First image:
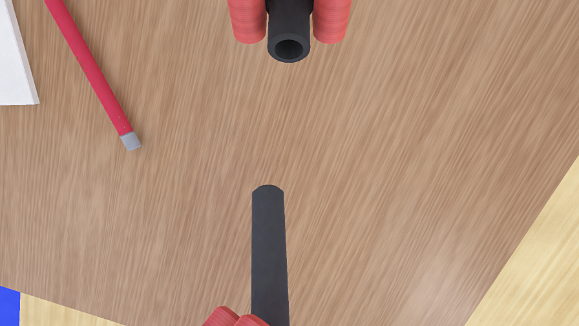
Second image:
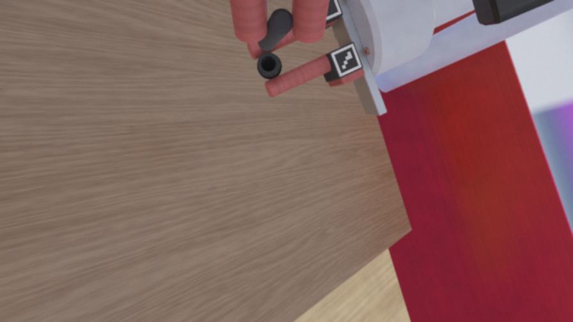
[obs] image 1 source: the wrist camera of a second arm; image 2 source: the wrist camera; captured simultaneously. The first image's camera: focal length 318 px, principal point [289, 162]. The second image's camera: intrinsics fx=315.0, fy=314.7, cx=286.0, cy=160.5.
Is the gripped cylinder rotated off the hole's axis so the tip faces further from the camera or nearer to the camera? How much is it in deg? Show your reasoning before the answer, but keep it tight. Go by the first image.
If it were straight, the gripped cylinder would be seen about 74° from end-on
It's seen about 65° from end-on
Its rear end leans 74 - 65 = 9° nearer to the camera, so its tip points further from the camera
Answer: 9° further

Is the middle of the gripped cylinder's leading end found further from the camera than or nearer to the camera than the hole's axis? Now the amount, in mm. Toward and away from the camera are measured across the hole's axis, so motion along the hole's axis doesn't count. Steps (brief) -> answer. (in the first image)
Tip at [267, 189], hole at [288, 49]
Gap along the axis ≈ 45.0 mm
Pushed straight in, it lands at [272, 43]
Its miss has a component of 6.0 px nearer to the camera
Scale that way ≈ 2.28 px/mm
Offset = 6.0 / 2.28 = 2.6 mm
Answer: 2.6 mm nearer

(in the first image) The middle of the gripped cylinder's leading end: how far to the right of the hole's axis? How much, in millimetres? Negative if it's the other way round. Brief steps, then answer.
Tip at [267, 189], hole at [288, 49]
Gap along the axis ≈ 45.0 mm
Pushed straight in, it lands at [272, 43]
Its miss has a component of 16.0 px to the left
Scale that way ≈ 3.31 px/mm
Offset = 16.0 / 3.31 = 4.8 mm
Answer: -4.8

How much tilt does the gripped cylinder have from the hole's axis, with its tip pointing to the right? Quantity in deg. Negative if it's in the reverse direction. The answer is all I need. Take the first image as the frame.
-3

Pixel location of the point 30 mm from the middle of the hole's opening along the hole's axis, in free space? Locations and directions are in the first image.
[287, 139]

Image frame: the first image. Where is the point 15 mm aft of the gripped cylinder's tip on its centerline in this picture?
[268, 249]

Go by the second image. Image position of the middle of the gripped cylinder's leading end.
[266, 42]

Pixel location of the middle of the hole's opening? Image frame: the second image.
[268, 63]

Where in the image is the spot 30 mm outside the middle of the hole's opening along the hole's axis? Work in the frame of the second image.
[266, 58]

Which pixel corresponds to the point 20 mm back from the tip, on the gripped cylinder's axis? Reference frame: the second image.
[272, 33]

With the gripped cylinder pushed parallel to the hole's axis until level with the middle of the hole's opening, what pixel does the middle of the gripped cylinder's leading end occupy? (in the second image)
[269, 54]
